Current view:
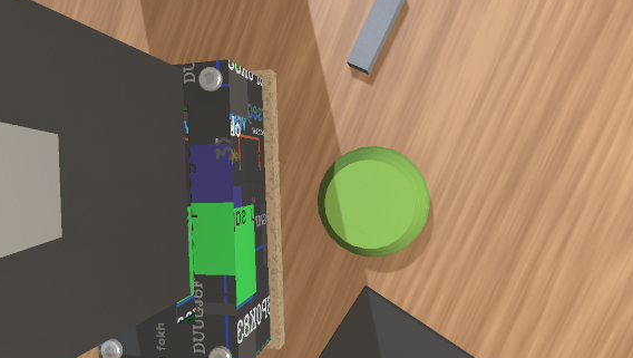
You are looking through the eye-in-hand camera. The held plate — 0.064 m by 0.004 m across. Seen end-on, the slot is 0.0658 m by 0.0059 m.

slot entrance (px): [182, 215]
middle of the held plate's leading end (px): [180, 182]
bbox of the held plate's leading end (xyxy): [169, 69, 190, 294]
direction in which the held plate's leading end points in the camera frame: [0.24, -0.02, 0.97]
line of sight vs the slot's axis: 28°
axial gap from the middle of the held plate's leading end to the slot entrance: 7.6 mm
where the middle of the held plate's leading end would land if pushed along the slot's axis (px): [192, 182]
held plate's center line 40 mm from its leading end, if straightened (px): [86, 187]
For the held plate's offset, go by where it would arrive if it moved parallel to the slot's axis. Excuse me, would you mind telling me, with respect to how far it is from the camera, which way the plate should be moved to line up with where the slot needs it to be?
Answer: Farther from the camera
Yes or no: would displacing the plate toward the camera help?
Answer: No
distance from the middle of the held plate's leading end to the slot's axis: 10.8 mm
